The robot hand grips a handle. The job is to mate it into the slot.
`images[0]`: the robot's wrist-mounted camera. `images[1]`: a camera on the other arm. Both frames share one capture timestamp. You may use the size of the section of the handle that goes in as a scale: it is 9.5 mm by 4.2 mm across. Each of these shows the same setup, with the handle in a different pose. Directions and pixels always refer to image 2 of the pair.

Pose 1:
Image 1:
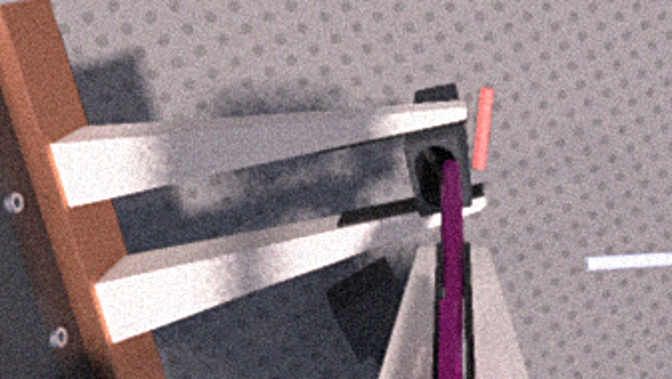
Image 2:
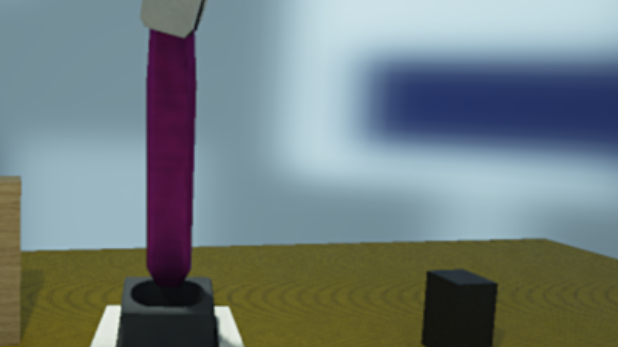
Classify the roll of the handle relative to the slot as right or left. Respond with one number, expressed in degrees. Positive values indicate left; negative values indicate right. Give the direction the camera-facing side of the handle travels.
6.4
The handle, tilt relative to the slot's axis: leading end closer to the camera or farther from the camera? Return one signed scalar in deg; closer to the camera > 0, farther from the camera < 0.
0.2
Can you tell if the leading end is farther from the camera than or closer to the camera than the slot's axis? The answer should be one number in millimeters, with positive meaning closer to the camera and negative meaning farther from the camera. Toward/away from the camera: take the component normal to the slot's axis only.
-3.3
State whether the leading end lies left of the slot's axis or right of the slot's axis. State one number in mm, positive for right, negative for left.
0.1
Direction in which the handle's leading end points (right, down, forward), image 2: [-0.01, 0.93, 0.36]

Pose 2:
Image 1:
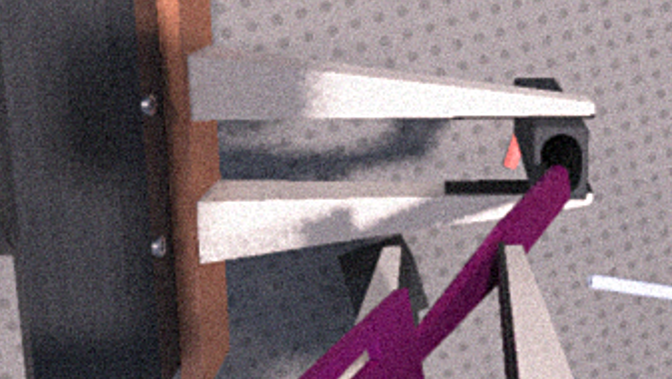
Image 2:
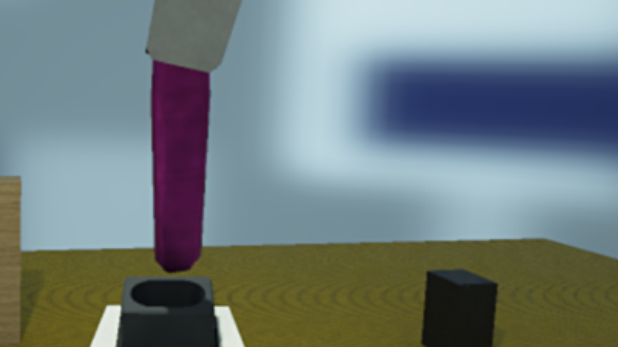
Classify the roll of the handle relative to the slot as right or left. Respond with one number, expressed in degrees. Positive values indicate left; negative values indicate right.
-10.9
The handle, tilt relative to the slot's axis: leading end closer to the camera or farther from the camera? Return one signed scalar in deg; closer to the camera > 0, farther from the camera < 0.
-21.7
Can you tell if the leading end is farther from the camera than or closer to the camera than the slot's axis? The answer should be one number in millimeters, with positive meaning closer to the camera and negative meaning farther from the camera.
0.1
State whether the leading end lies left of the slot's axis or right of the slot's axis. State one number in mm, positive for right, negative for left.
1.9
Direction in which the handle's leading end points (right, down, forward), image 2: [-0.01, 0.73, 0.68]

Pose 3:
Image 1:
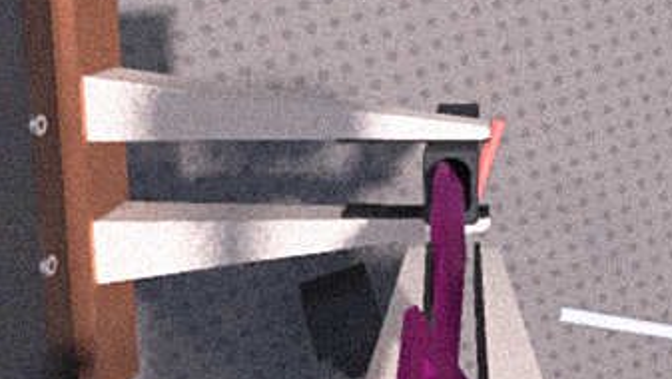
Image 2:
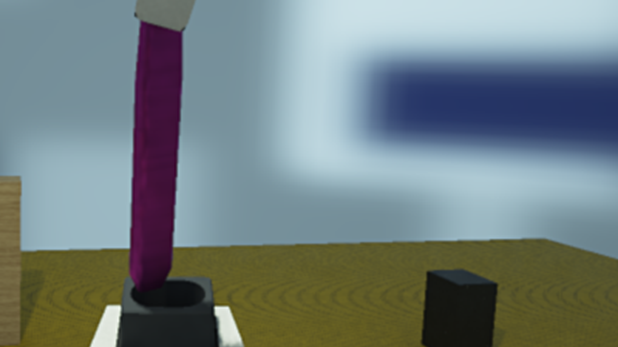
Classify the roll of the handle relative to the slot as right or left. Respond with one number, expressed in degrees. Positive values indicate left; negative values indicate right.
-31.9
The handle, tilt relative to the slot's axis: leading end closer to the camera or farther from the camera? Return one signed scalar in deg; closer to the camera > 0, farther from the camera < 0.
2.2
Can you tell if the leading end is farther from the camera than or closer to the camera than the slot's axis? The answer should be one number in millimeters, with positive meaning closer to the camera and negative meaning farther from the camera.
0.3
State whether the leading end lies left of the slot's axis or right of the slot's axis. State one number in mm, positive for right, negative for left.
-3.7
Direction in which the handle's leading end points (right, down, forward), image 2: [-0.05, 0.94, 0.33]
